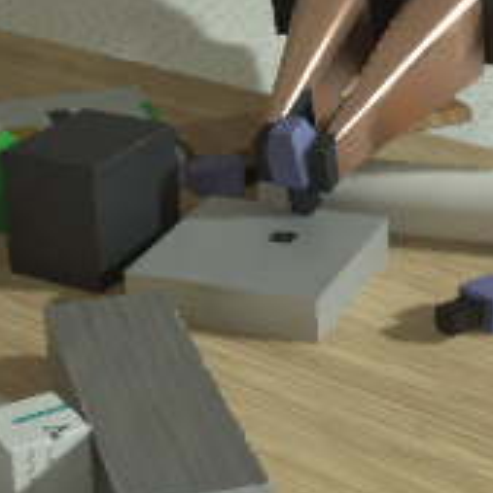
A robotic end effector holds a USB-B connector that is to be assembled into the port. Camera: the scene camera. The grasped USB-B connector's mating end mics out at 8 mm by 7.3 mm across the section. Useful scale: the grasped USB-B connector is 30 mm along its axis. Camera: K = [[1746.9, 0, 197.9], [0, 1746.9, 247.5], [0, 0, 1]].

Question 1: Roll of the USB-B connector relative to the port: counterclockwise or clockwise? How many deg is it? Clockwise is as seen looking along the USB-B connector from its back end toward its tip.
Can't tell exactly from this view: probably between 34° clockwise and 19° counterclockwise. A closer look or another angle would help.
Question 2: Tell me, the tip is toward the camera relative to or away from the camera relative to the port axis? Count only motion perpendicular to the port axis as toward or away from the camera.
away
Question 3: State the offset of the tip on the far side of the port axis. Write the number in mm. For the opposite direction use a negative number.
19.5
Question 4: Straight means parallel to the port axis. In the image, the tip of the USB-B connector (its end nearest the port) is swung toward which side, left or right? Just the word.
right
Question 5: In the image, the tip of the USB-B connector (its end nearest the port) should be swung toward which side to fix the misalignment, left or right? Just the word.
left
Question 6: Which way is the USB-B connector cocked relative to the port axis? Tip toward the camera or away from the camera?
away
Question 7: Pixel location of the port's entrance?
(281, 237)
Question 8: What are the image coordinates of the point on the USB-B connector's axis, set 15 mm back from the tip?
(296, 167)
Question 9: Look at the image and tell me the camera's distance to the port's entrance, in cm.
52.4 cm
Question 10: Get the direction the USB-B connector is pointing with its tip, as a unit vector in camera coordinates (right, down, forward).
[0.23, 0.83, 0.51]
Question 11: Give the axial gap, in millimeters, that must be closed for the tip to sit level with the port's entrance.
1.0 mm
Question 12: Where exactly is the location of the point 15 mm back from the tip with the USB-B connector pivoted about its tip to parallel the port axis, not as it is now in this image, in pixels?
(305, 163)
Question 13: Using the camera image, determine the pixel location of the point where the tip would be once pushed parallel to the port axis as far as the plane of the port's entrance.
(306, 211)
